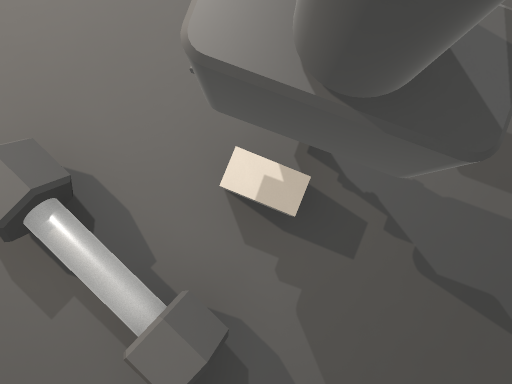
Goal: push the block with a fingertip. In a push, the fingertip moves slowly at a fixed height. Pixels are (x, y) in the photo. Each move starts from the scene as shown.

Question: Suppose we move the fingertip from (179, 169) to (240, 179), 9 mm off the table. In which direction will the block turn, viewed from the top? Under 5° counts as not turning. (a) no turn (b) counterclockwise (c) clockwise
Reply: a

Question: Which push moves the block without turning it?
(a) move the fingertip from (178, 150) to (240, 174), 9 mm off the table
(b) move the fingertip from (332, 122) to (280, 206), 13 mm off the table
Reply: (a)

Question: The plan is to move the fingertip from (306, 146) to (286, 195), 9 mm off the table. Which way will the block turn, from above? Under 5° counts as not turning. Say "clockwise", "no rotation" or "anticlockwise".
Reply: clockwise

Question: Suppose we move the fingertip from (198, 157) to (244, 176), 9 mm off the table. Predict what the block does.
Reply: It slides along with almost no turn.

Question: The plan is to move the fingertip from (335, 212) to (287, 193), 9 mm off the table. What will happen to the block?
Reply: It slides along with almost no turn.

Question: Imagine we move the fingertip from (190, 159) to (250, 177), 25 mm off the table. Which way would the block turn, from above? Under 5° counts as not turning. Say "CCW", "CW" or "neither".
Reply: neither

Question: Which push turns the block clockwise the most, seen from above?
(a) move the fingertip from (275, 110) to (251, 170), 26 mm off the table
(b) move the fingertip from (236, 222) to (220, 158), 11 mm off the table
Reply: (b)
